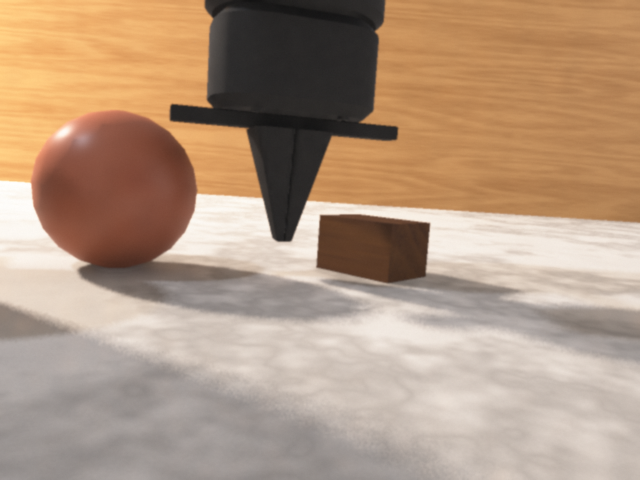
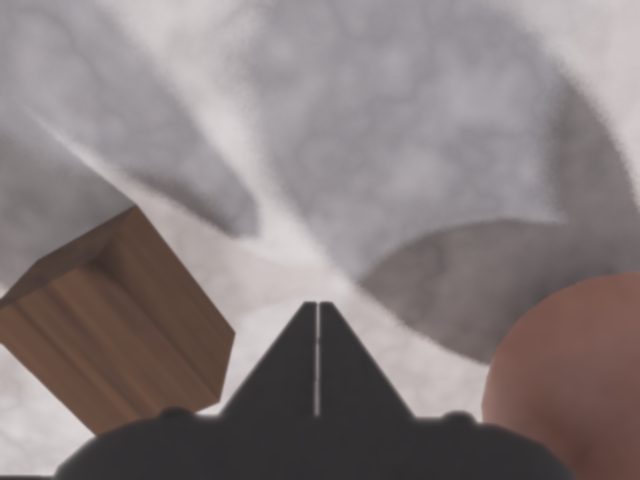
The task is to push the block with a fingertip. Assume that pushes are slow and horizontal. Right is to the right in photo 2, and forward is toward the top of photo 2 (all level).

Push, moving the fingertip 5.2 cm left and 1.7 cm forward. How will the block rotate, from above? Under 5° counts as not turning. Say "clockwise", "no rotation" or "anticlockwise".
anticlockwise
